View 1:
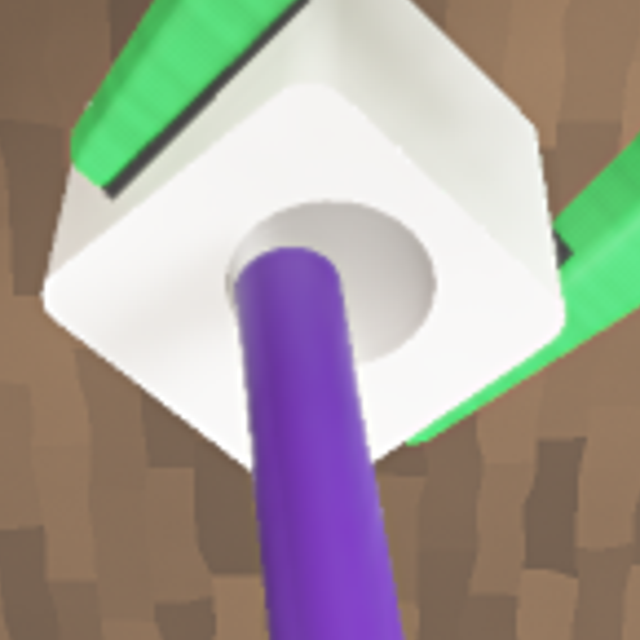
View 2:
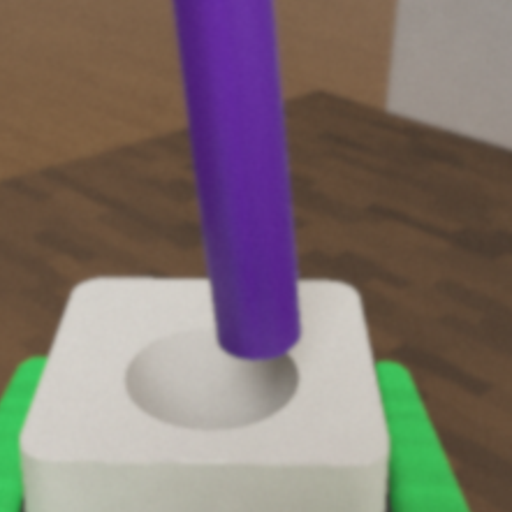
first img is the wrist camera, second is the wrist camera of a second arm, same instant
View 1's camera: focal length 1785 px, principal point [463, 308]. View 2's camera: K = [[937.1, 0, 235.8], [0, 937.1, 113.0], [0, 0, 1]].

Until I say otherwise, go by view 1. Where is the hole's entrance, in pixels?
[331, 287]

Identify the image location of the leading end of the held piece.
[287, 289]

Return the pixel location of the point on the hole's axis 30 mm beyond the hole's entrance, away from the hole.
[327, 517]

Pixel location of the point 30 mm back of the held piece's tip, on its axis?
[322, 539]

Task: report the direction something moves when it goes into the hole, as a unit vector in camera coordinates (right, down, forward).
[-0.05, -0.61, 0.79]

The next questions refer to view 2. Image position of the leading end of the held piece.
[259, 333]

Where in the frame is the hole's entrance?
[212, 374]

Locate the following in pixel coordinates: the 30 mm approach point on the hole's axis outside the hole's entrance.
[211, 116]

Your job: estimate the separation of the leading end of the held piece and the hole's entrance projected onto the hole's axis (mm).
5.0 mm

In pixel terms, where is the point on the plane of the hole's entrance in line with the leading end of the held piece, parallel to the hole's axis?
[258, 373]

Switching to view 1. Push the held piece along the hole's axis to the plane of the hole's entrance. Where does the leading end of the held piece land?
[289, 256]

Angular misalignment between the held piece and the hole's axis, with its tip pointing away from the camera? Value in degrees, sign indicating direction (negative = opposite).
-2

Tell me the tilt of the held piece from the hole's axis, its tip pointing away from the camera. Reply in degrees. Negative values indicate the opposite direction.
-2

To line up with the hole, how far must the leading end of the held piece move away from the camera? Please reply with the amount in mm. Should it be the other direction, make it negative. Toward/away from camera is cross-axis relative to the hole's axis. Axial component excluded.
3.3

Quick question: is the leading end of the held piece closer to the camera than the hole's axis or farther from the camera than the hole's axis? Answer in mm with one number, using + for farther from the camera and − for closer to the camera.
-3.3

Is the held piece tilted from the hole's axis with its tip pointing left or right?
left

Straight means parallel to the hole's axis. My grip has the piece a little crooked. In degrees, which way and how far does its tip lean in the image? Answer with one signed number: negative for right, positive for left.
7°

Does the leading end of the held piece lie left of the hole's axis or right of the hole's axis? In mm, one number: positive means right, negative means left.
-3.9

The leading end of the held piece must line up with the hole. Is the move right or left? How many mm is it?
right, 3.9 mm
